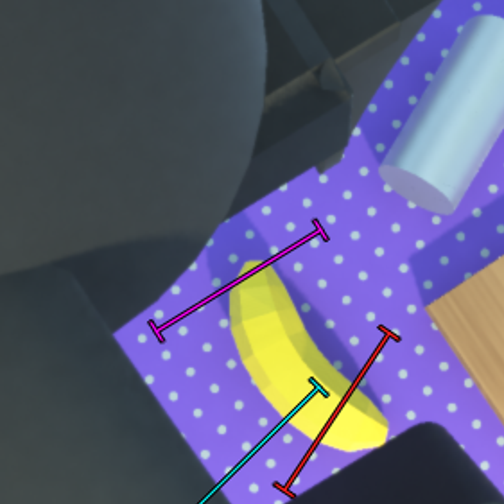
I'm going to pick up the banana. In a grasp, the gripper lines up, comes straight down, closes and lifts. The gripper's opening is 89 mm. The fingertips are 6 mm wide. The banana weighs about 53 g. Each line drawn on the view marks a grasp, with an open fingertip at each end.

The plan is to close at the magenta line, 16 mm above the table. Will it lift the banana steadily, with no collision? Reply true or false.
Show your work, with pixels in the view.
Open fingertips: (156, 331) and (320, 230)
Way in: clear.
The fingers overlap it by 4 mm from their tips.
They meet a corner or a slope.
That's too steep for friction to hold.
Answer: false
